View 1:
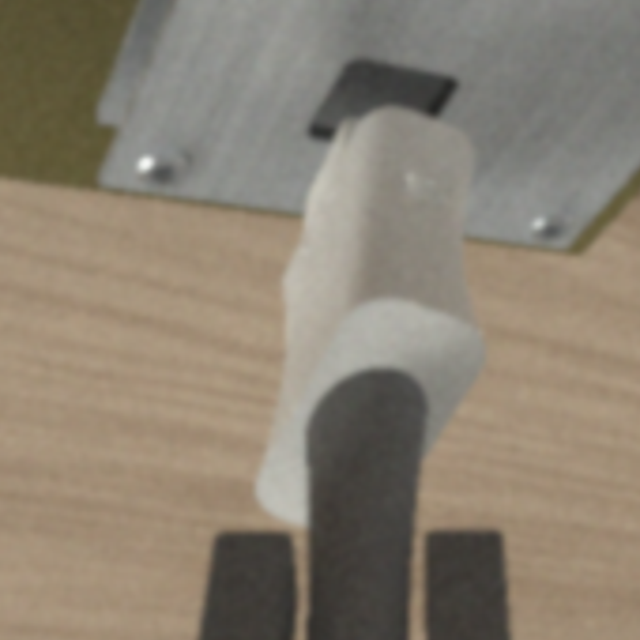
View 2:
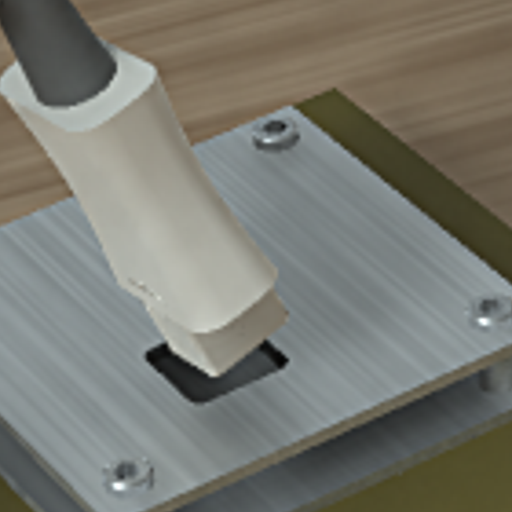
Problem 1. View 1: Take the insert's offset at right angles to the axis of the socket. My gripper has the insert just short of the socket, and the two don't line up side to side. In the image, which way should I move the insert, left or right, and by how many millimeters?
Right, 2.0 mm

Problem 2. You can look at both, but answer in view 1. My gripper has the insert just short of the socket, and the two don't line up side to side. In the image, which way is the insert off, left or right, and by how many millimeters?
Left, 2.0 mm

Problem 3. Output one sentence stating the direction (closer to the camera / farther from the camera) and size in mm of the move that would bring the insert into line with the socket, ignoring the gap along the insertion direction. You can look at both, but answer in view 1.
Move it 3.9 mm closer to the camera.

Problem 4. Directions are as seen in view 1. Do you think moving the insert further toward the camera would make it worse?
No

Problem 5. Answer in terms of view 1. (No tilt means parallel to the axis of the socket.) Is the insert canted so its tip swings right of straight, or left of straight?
Right

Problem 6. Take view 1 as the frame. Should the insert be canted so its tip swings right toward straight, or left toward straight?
Left

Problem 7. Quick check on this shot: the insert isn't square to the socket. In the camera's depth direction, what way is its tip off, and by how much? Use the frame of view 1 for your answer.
Away from the camera, 21°

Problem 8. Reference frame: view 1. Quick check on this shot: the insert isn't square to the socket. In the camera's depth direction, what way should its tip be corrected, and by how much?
Toward the camera, 21°

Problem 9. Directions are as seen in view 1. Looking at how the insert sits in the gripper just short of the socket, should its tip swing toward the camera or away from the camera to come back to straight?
Its tip should swing 21° toward the camera.
